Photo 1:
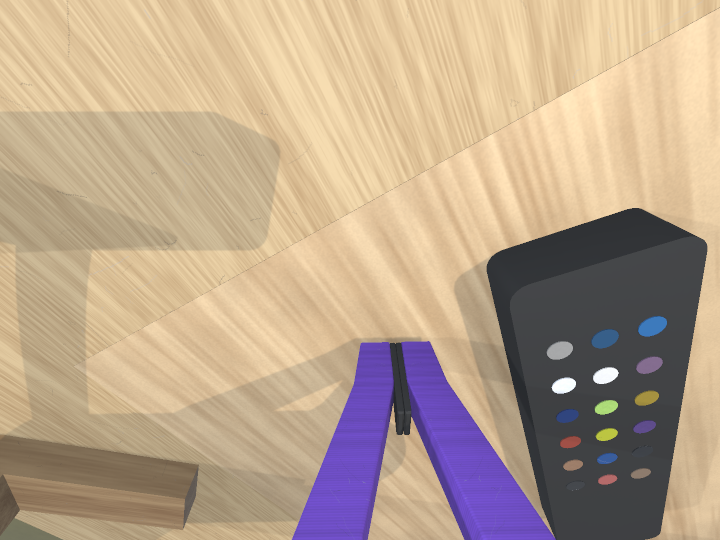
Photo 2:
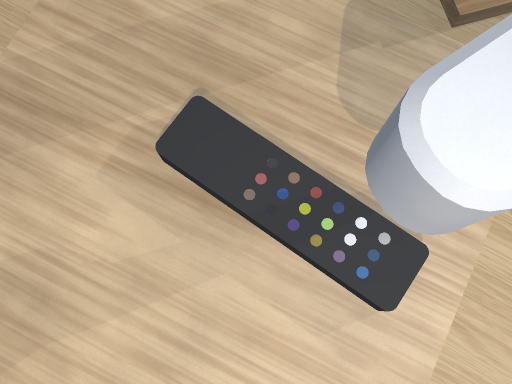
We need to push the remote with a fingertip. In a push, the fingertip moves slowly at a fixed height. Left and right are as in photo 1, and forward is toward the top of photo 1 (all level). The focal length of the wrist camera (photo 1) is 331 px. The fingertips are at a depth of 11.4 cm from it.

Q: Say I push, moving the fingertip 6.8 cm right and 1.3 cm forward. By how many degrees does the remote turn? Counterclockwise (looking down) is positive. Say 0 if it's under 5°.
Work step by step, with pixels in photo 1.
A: The push goes from (394, 353) to (605, 323).
In photo 1, it goes mostly right.
The center of mass is at (591, 429). Projected to the push's height, it's at (584, 417).
The push's line passes above the center of mass.
Pushing right, above the center of mass, turns it clockwise.
Answer: -25

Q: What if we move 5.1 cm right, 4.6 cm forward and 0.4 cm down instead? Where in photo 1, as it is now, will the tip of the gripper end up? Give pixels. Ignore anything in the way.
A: (583, 224)

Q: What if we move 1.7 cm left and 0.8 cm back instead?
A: (344, 369)

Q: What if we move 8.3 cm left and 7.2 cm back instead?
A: (204, 467)
